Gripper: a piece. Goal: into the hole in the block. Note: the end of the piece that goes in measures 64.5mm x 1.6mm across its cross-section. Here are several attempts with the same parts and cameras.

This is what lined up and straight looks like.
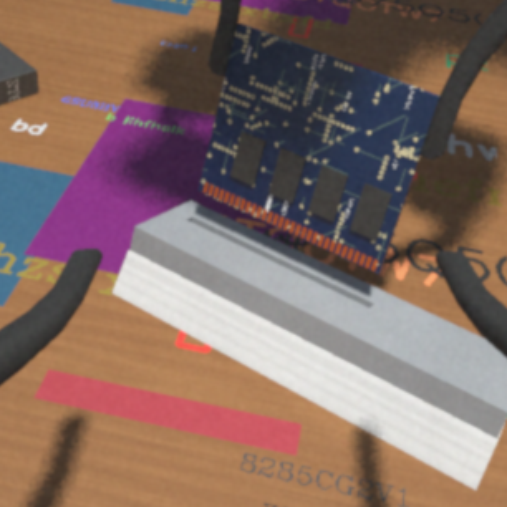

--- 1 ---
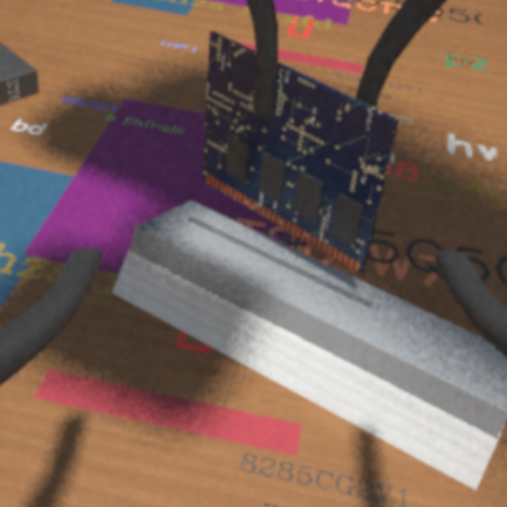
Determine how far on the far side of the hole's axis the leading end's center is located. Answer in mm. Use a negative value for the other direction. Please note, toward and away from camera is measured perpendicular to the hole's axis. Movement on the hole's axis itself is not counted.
7.8

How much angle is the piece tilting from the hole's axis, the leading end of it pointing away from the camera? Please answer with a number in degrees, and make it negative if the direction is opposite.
17

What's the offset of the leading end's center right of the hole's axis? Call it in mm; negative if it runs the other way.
-2.5

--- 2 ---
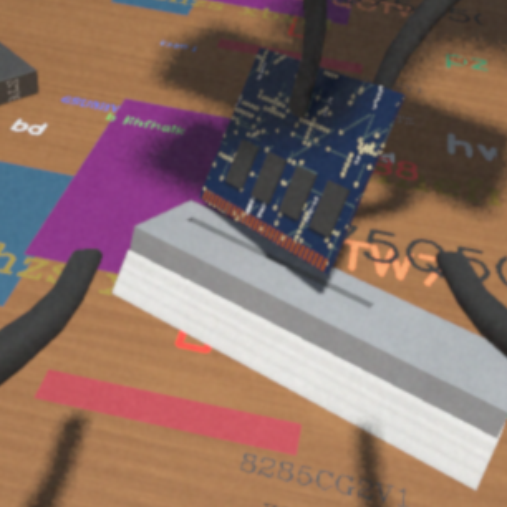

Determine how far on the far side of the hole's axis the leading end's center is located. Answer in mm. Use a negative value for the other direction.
4.1

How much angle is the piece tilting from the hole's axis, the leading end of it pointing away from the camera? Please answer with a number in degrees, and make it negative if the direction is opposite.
-17

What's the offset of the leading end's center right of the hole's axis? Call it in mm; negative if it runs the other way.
-7.8

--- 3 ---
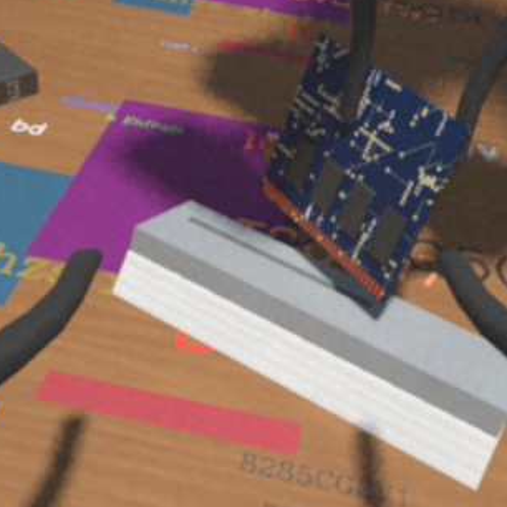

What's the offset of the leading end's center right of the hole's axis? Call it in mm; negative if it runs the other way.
10.4

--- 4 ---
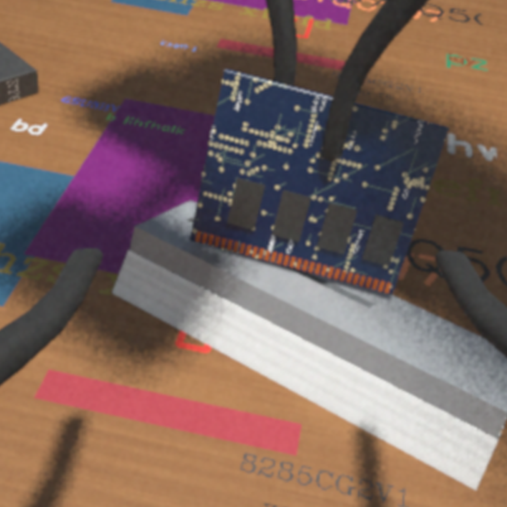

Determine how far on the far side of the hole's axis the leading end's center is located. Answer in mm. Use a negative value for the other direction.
-4.9

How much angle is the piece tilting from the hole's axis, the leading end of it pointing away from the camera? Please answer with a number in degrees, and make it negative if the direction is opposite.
3

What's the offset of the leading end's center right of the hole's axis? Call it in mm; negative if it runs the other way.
4.7

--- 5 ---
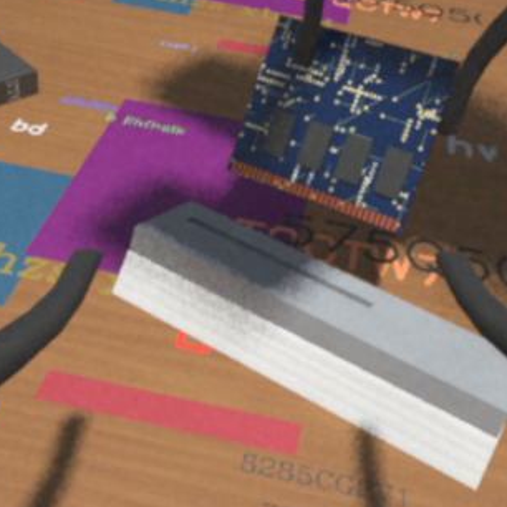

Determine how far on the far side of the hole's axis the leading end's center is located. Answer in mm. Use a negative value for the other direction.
15.6

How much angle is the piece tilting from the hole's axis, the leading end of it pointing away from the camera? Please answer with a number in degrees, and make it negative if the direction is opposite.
-19

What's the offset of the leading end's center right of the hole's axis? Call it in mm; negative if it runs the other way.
4.5

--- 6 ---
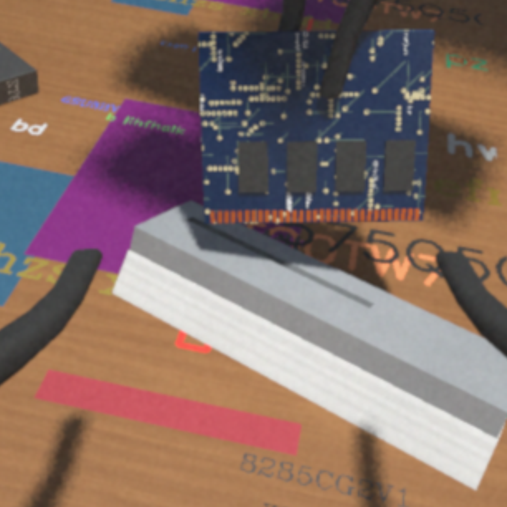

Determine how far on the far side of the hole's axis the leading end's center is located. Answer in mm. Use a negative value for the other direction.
-8.3

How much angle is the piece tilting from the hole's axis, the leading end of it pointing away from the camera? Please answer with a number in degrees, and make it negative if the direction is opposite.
-2

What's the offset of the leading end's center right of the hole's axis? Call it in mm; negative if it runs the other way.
7.6

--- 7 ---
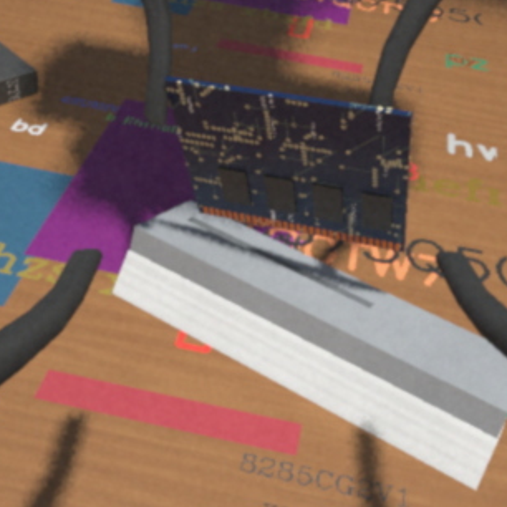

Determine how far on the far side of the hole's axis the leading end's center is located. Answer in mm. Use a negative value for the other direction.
-4.5

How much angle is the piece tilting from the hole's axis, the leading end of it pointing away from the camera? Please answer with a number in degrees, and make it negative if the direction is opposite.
30

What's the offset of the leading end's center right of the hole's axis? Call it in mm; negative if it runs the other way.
4.0
